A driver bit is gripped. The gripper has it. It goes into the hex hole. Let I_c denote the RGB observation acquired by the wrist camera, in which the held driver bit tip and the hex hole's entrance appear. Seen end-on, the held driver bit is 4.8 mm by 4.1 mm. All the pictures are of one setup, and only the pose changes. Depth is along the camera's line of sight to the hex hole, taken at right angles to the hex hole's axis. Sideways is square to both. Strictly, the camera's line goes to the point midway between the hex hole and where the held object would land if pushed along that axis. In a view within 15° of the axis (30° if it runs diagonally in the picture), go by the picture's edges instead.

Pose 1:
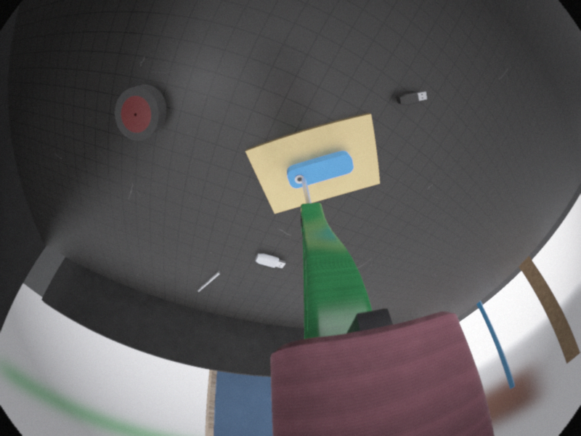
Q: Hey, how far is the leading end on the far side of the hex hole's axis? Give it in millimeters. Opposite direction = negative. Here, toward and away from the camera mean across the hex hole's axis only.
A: -0.3
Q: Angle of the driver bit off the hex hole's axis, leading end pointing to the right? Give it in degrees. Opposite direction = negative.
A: 0
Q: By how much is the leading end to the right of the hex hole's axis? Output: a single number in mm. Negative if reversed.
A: 3.8
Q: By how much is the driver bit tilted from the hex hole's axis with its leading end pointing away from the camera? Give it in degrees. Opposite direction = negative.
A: 0
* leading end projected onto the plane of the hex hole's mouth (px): [303, 178]
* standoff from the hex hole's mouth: 2.7 mm

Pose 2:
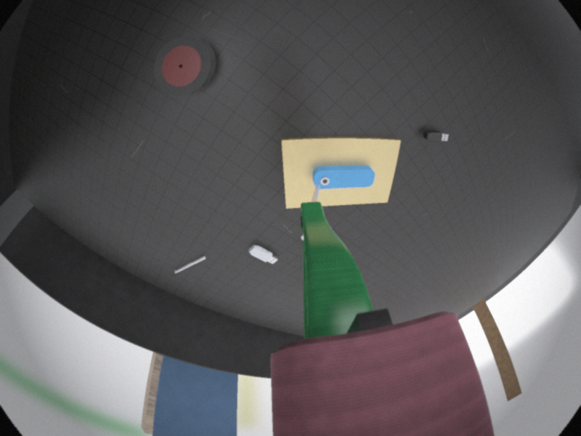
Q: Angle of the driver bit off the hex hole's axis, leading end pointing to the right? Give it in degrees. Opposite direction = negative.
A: 13
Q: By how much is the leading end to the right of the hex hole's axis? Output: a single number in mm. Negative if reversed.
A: -8.3
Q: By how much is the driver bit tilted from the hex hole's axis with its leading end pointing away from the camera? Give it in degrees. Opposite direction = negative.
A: 11
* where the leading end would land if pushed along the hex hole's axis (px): [316, 181]
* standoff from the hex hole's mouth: 8.4 mm

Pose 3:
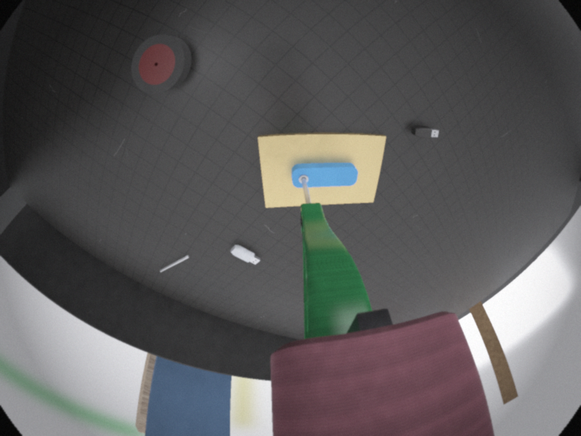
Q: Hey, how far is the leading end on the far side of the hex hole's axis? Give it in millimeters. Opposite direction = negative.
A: 0.0
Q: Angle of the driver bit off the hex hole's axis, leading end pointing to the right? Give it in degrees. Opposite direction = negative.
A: 0
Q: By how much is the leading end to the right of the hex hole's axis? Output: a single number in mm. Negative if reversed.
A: 0.0
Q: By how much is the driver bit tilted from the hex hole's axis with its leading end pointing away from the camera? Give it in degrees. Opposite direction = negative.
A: 0
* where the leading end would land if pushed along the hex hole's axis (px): [303, 179]
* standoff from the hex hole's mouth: 0.6 mm

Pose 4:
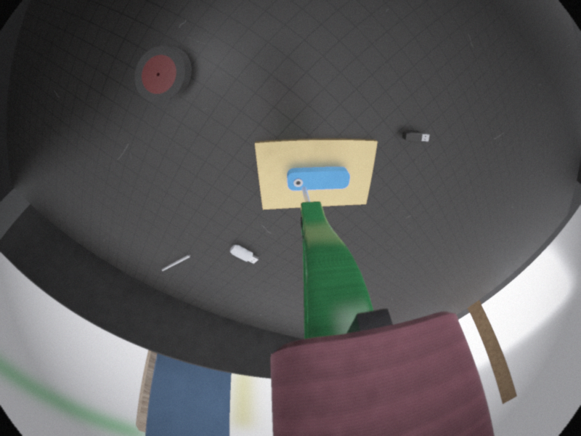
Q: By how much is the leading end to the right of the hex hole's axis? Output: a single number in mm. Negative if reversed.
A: 4.9
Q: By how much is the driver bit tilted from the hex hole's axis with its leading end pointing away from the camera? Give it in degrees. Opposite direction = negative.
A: 8
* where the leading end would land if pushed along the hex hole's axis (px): [303, 182]
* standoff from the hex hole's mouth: 10.4 mm

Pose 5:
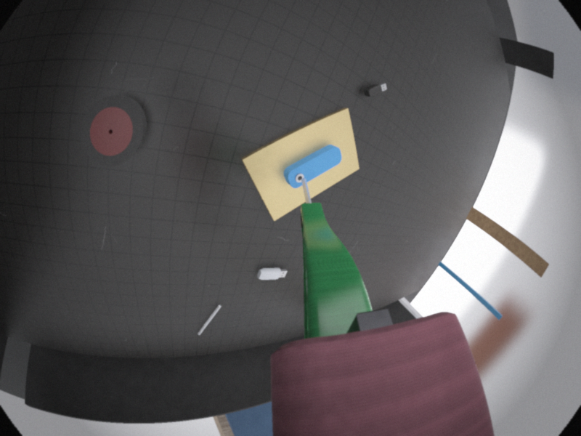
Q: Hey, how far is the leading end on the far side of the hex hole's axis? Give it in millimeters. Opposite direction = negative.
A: -1.3
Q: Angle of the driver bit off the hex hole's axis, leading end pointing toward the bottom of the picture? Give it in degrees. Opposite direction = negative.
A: -19
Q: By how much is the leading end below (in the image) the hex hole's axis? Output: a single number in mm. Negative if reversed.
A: -1.0
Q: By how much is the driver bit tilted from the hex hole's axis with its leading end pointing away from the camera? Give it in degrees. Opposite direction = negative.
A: 15
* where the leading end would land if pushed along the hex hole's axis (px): [299, 176]
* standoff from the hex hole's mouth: 8.0 mm
